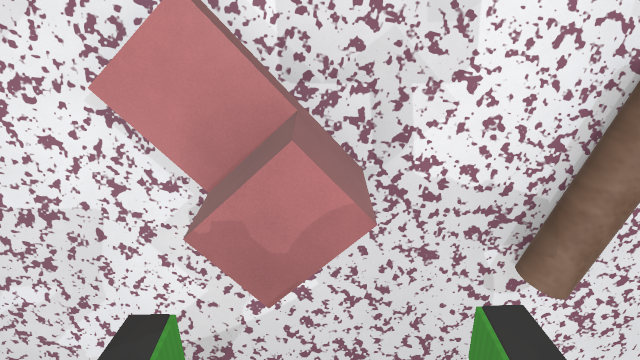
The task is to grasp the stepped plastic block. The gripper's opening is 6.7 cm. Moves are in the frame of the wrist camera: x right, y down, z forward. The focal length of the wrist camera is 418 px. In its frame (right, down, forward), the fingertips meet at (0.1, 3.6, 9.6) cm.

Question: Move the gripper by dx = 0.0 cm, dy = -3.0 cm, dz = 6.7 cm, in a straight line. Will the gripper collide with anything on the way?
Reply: Yes

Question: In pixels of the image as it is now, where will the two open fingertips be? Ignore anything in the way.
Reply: (237, 198) and (408, 194)

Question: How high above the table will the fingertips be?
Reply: 4.2 cm
